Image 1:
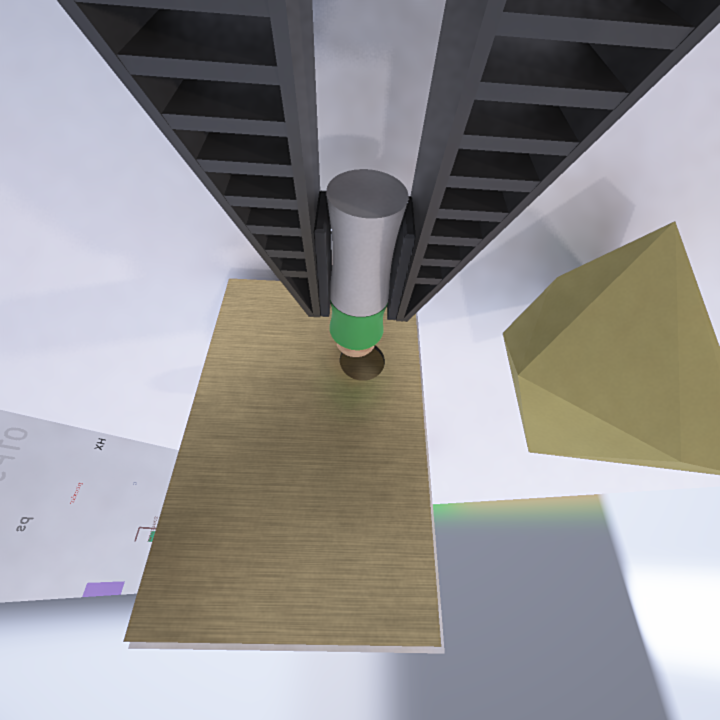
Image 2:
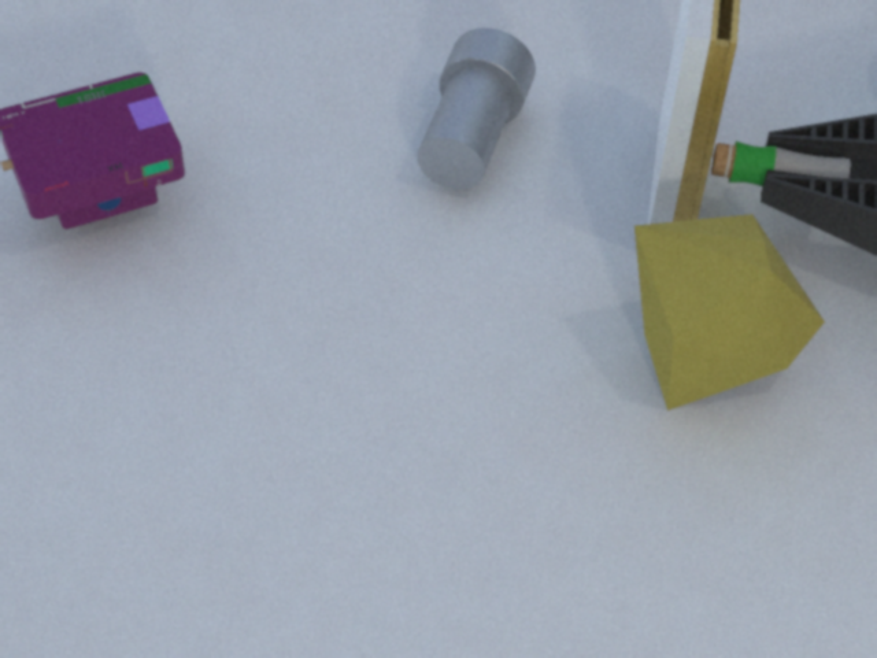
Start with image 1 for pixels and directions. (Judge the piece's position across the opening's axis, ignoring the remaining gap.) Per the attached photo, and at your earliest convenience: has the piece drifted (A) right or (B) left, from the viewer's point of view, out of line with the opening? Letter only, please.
B

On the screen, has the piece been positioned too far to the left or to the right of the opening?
It has been positioned too far to the left.

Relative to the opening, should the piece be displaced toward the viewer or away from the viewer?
Toward the viewer
